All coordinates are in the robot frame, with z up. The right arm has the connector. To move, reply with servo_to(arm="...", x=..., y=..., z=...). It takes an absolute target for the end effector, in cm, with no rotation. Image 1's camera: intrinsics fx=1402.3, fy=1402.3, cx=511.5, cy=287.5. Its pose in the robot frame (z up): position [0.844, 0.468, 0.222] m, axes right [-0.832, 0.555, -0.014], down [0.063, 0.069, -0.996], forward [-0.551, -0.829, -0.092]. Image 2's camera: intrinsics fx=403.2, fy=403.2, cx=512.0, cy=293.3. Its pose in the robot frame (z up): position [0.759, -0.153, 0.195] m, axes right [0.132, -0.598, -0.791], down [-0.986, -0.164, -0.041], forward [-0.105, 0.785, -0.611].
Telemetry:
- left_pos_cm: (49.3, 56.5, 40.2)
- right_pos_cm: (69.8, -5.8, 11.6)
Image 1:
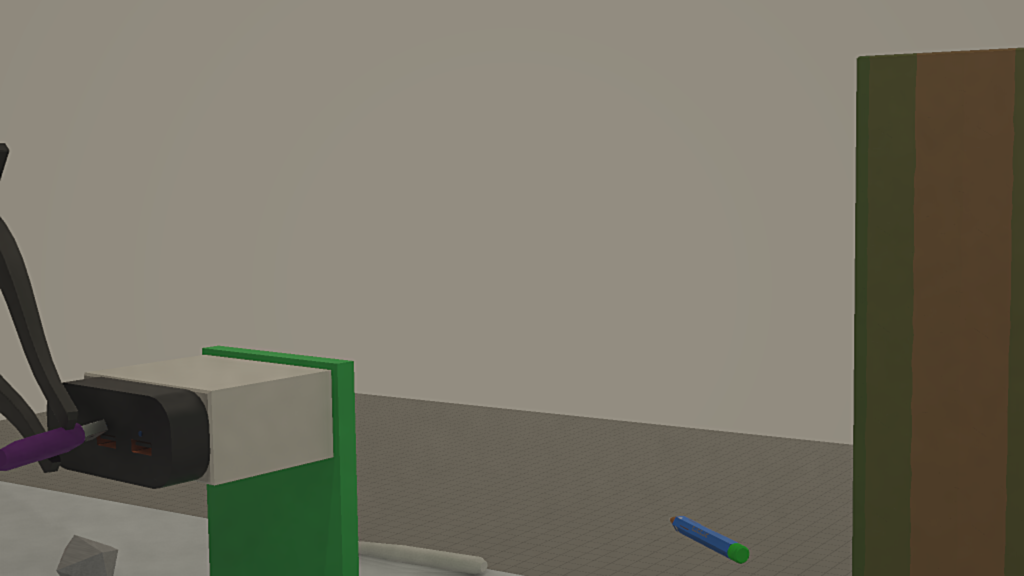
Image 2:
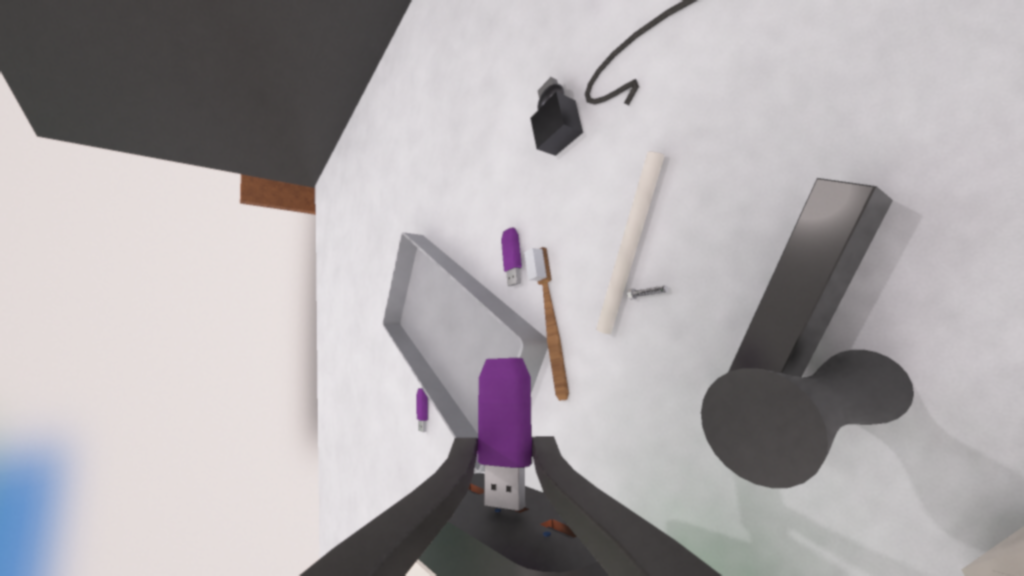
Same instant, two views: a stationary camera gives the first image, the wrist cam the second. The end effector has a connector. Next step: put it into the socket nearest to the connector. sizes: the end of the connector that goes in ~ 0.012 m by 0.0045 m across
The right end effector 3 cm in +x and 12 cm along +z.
servo_to(arm="right", x=72.8, y=-5.8, z=23.6)

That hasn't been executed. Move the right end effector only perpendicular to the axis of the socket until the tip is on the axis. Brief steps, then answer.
Now at (69.8, -5.8, 11.6)
Move by (-0.1, 0.2, -0.4)
x: 69.8 - 0.1 = 69.7
y: -5.8 + 0.2 = -5.6
z: 11.6 - 0.4 = 11.2
So: servo_to(arm="right", x=69.7, y=-5.6, z=11.2)
